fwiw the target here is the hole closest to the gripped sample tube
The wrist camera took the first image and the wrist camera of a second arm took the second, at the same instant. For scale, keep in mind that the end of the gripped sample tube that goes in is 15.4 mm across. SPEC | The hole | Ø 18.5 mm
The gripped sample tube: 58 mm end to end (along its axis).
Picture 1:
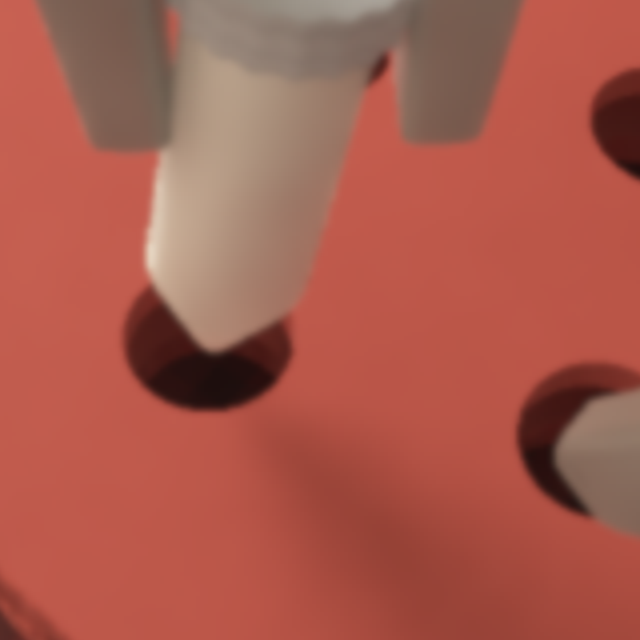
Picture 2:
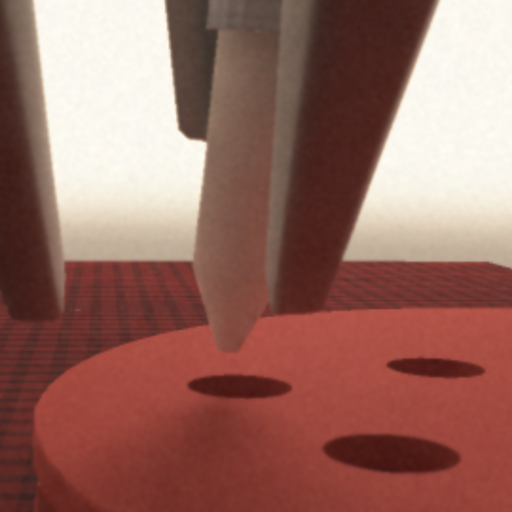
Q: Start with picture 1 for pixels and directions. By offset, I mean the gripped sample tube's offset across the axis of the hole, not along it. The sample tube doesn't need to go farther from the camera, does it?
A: Yes, it does.
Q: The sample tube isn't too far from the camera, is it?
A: No, it isn't.
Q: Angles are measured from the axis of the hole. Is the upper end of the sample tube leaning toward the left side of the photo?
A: No
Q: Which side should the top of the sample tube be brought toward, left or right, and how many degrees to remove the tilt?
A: Left, 7°
